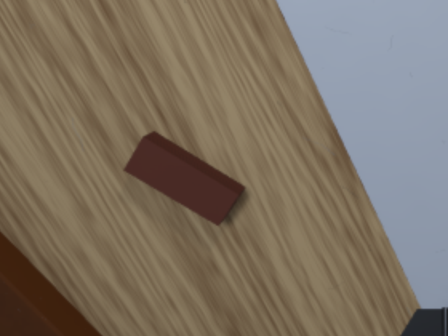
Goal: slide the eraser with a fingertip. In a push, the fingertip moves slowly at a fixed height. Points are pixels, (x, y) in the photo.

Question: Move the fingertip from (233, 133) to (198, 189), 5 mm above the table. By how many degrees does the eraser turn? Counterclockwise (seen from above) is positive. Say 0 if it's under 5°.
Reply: -36
